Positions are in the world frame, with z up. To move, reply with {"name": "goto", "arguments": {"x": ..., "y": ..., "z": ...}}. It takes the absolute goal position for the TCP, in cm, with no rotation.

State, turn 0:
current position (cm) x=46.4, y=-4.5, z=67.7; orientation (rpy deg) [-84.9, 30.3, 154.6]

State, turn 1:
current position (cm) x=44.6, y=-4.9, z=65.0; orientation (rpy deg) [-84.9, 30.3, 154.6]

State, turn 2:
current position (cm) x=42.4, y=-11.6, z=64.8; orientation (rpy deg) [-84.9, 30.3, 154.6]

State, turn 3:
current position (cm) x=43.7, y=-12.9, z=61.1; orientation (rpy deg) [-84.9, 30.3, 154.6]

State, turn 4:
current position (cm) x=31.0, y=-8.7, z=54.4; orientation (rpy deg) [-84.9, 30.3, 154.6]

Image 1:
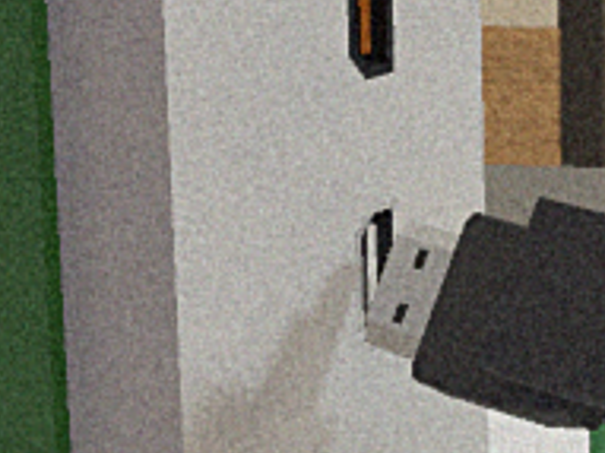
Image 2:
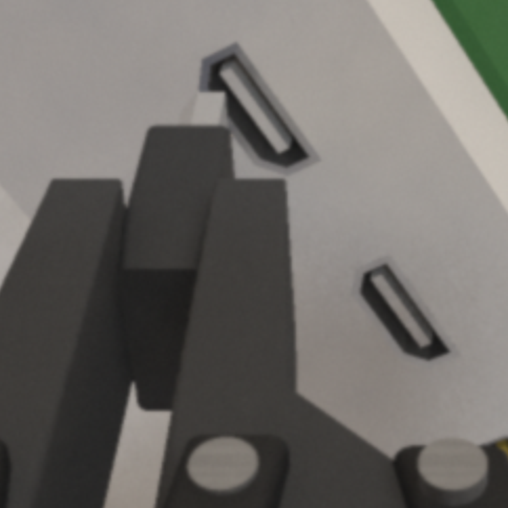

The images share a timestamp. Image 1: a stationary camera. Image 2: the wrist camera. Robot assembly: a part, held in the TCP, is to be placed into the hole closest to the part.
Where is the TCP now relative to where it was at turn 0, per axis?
x=-15.4, y=-4.2, z=-13.3

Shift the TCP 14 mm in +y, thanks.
{"name": "goto", "arguments": {"x": 31.0, "y": -7.3, "z": 54.4}}
